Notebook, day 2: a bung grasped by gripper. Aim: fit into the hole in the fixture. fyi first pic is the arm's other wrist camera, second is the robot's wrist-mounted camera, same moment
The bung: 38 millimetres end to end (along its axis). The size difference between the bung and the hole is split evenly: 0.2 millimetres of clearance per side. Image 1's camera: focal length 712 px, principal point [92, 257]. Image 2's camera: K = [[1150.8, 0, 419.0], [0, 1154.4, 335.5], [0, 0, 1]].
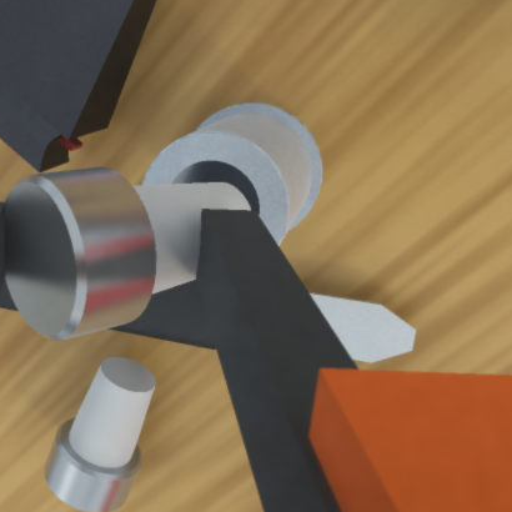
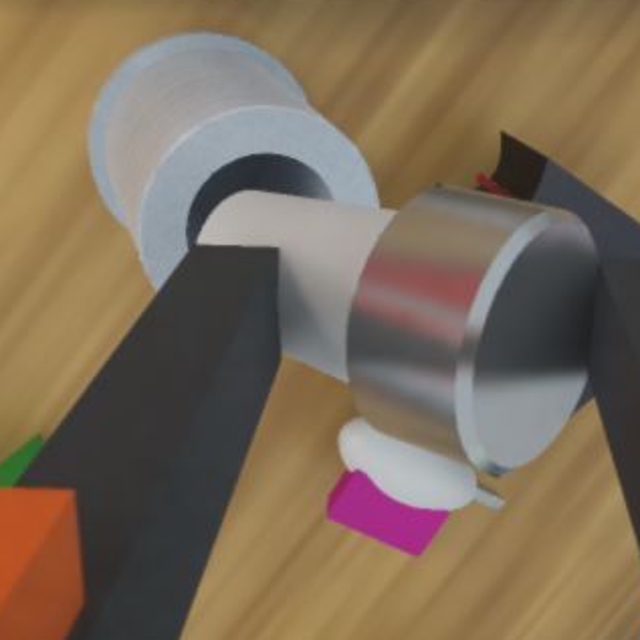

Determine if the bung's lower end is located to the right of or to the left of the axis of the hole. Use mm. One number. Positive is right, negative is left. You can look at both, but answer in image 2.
-4.5

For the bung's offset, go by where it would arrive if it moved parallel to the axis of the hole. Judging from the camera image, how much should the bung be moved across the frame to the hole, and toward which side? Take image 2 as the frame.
4.5 mm toward the right

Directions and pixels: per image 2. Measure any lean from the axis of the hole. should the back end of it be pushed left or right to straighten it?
left

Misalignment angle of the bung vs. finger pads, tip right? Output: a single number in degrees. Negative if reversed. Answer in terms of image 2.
-55

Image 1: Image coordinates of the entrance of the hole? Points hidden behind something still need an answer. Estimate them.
[211, 207]

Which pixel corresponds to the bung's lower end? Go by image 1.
[222, 224]

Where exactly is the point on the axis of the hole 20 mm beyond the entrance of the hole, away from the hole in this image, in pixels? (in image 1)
[182, 233]

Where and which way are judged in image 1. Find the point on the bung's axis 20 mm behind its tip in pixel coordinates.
[130, 241]

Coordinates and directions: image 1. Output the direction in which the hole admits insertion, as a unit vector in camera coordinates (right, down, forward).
[0.38, -0.27, 0.88]

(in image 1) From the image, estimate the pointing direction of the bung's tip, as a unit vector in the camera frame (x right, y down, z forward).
[0.83, -0.16, 0.53]

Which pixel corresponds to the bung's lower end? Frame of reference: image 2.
[243, 258]

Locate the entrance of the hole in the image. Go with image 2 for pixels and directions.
[263, 228]

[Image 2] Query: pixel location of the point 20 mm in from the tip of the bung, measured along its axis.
[389, 301]

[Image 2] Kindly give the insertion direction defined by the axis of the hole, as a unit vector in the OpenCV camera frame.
[-0.34, -0.39, 0.86]

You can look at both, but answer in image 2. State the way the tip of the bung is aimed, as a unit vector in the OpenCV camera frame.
[-0.80, -0.25, 0.54]

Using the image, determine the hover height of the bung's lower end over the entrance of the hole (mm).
10.2

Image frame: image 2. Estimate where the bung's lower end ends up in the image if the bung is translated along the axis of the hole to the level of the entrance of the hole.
[225, 229]

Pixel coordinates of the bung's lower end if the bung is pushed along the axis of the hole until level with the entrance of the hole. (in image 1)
[234, 212]

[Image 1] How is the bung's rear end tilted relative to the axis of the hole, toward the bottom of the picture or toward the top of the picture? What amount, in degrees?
0°

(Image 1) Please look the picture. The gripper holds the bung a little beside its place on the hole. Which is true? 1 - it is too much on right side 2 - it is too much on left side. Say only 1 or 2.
1

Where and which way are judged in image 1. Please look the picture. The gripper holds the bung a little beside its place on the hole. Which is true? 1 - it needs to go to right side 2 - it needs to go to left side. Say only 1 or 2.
2
